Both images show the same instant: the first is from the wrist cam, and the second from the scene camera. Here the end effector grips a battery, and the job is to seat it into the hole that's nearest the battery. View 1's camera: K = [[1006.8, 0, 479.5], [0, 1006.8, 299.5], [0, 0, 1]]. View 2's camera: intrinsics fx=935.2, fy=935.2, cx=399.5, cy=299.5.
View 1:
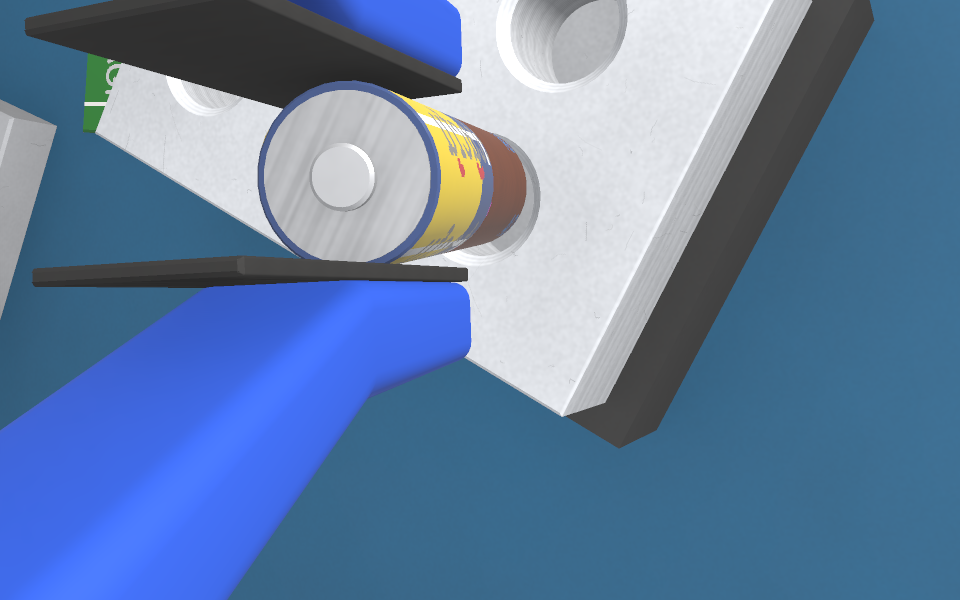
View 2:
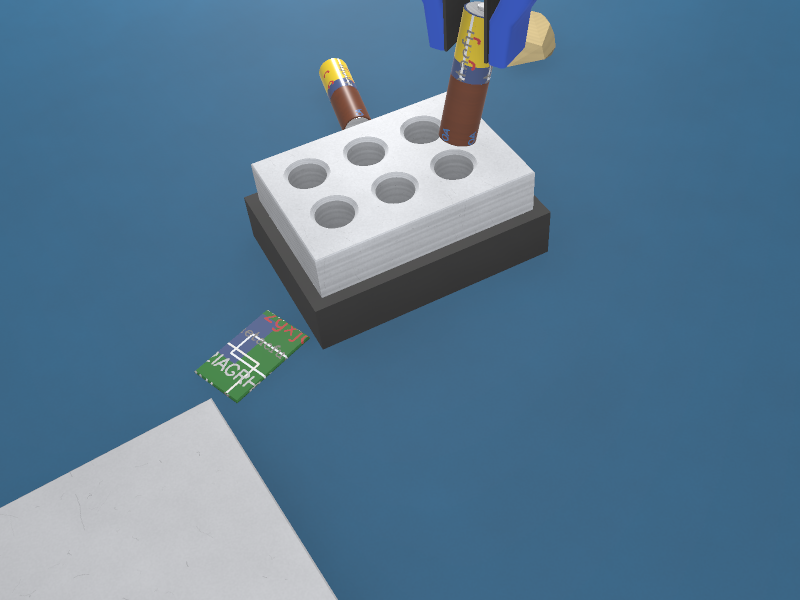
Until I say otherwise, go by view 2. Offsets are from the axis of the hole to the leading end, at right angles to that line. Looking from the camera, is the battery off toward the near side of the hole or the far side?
Far side
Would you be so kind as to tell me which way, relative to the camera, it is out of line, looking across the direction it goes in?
Away from the camera
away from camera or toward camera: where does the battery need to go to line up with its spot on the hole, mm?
toward camera, 3.2 mm
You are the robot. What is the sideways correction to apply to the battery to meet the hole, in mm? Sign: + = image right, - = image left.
-1.6 mm
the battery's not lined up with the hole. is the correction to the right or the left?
to the left
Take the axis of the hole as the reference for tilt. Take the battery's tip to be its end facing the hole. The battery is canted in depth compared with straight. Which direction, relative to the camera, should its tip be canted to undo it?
Away from the camera
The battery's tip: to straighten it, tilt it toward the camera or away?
Away, by 9°.
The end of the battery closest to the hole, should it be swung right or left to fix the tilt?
It should be swung right.
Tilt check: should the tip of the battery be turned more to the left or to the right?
right
